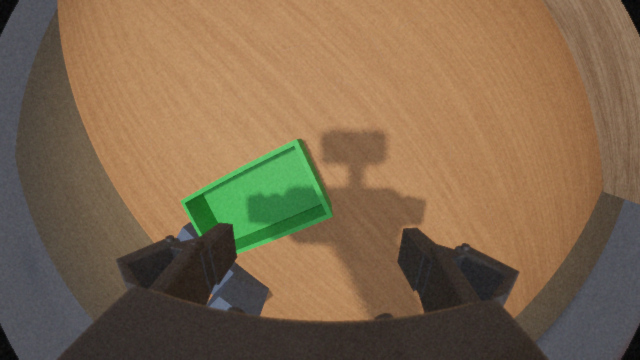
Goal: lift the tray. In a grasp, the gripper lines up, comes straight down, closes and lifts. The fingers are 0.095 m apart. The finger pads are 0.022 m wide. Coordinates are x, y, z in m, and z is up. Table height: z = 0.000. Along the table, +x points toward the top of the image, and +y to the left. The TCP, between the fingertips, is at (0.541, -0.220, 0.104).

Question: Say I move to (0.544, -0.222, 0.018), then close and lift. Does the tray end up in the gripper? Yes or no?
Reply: Yes

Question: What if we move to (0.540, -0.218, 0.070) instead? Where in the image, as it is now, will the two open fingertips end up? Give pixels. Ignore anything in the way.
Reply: (249, 221) and (382, 225)

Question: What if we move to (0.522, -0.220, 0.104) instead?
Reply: (239, 268) and (395, 272)

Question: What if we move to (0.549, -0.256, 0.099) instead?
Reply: (295, 228) and (450, 226)

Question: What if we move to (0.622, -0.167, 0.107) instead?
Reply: (149, 108) and (303, 93)

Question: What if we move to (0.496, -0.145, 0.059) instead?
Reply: (188, 255) and (285, 268)

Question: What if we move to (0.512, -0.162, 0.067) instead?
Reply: (194, 246) and (304, 258)

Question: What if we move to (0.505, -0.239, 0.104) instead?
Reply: (272, 292) and (417, 290)

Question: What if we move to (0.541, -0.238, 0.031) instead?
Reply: (285, 204) and (392, 206)
